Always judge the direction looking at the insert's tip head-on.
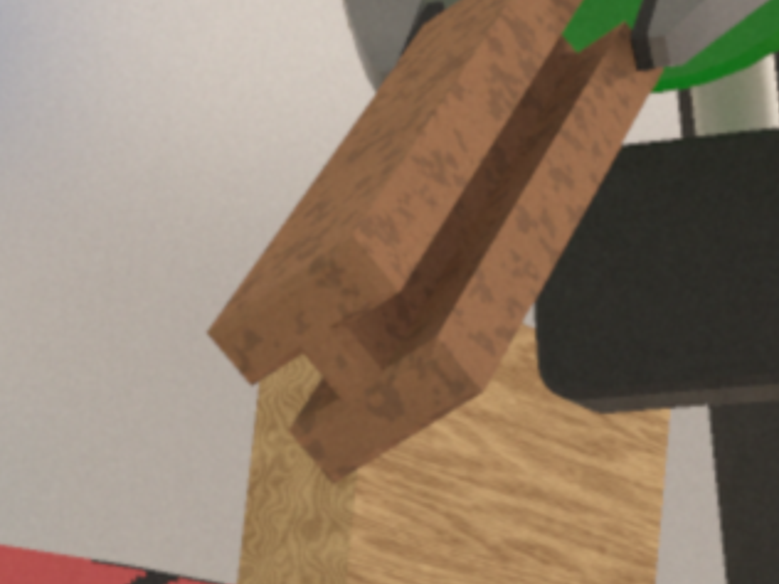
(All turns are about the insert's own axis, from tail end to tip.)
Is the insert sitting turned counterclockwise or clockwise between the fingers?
Counterclockwise
